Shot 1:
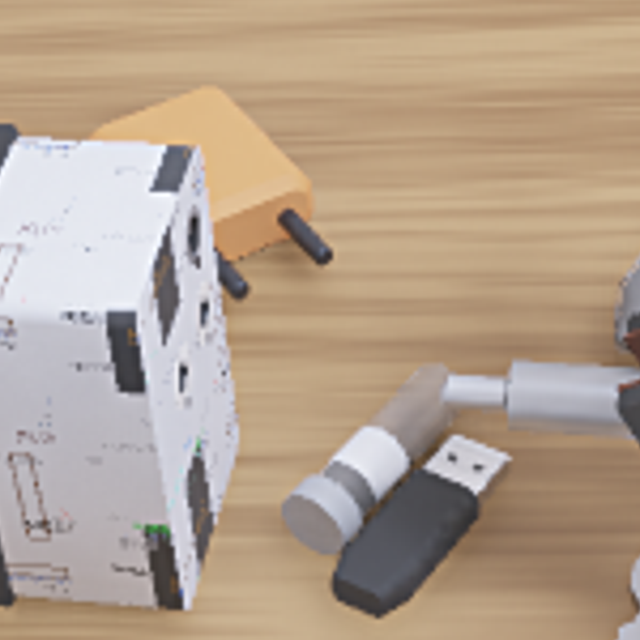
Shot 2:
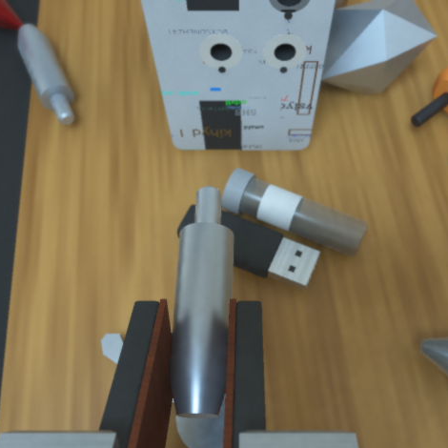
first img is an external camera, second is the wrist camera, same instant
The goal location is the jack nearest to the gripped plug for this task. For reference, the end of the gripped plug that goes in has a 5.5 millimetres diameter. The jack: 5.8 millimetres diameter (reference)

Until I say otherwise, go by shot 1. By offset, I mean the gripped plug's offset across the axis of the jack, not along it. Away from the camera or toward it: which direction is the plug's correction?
Away from the camera.

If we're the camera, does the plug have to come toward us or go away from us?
away from us

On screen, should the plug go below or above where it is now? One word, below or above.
below
